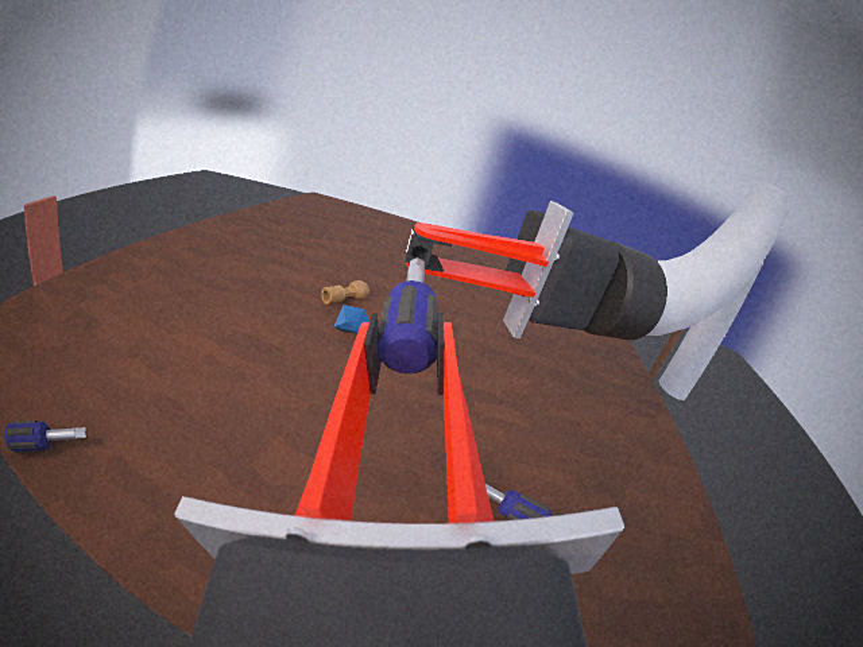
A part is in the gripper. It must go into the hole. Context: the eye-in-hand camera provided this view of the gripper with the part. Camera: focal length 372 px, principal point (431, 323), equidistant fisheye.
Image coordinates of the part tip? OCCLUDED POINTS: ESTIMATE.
(417, 264)
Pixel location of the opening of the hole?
(419, 253)
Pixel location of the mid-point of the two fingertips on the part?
(408, 337)
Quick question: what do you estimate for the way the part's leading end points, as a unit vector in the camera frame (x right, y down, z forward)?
[0.02, -0.56, 0.83]
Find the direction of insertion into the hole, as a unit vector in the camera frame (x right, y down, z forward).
[-0.01, -0.51, 0.86]
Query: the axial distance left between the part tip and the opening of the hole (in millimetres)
10
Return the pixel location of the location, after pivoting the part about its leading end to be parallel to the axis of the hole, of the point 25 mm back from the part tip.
(415, 283)
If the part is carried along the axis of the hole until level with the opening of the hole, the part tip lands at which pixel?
(417, 258)
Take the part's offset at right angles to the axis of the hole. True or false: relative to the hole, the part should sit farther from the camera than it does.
False
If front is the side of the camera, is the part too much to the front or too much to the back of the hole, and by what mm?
Too much to the back, 3 mm.
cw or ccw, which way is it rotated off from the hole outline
ccw
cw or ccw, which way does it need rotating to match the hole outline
cw
